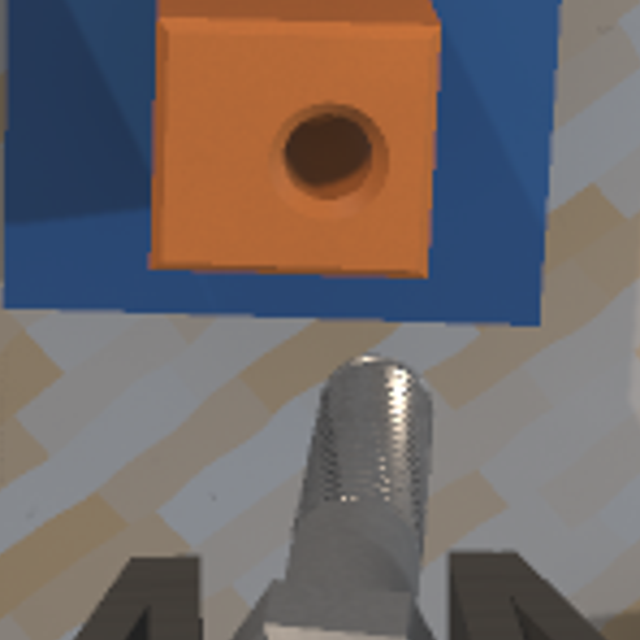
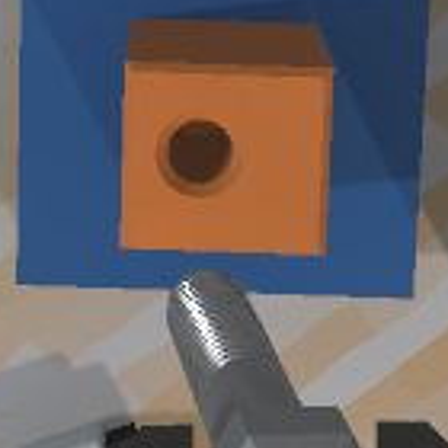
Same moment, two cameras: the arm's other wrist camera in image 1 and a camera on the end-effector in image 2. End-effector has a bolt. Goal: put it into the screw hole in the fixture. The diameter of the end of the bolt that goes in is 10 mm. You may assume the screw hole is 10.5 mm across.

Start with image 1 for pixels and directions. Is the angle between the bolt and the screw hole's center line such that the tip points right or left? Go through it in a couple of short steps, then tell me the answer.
Tip at (376, 406)
30 mm back along its center line: (354, 567)
If it were straight, that would be at (408, 569)
The difference has a component of 53.5 px left
At about 13.57 px/mm, that's 53.5 / 13.57 = 3.9 mm
Its rear end leans asin(3.9 / 30) = 7° that way, so its tip points right
Answer: right

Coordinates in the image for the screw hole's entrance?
(328, 161)

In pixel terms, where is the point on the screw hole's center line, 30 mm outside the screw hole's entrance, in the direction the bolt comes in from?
(346, 247)

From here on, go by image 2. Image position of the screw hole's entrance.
(200, 154)

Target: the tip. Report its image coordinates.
(206, 307)

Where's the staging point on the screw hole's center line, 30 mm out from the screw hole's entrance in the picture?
(201, 208)

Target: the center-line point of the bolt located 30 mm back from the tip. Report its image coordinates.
(249, 409)

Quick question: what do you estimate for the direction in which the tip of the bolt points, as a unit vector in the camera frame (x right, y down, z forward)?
[-0.10, -0.16, 0.98]

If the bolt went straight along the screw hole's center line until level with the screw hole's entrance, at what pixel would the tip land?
(200, 154)

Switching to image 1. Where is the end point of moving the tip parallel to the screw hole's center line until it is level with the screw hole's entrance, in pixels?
(328, 162)
